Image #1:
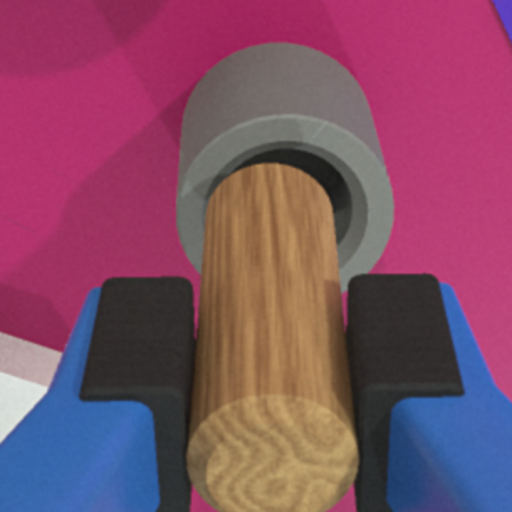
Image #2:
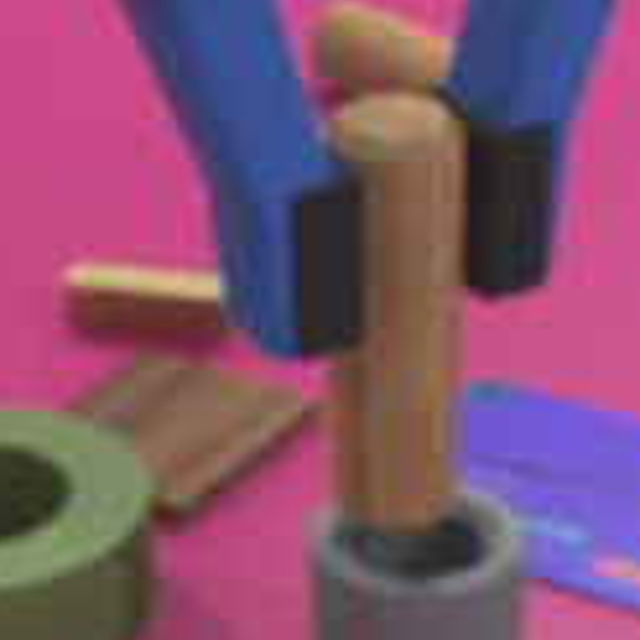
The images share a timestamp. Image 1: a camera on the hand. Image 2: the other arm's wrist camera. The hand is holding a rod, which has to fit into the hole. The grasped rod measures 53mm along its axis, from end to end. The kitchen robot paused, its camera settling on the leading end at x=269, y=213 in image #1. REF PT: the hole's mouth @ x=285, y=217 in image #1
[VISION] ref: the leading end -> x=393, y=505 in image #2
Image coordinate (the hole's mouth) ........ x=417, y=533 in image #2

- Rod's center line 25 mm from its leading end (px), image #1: x=270, y=316
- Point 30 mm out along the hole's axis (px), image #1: x=296, y=334
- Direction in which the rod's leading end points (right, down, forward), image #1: [-0.01, -0.54, 0.84]
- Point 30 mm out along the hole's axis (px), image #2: x=420, y=326
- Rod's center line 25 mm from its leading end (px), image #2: x=392, y=335
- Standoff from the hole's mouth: 3.7 mm
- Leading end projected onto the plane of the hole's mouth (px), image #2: x=393, y=529
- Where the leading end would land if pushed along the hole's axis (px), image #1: x=268, y=201
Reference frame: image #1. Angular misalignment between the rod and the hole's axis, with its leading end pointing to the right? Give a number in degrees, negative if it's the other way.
2
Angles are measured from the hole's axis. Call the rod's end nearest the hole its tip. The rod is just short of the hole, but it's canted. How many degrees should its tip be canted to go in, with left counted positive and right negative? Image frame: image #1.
+2°
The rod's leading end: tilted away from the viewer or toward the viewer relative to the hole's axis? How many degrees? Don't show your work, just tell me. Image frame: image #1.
Toward, 1 degree
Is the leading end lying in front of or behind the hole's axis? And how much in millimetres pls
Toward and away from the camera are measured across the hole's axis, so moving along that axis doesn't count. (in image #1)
In front, 2.7 mm
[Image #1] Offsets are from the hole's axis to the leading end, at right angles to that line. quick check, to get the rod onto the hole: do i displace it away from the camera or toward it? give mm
away from the camera, 2.7 mm
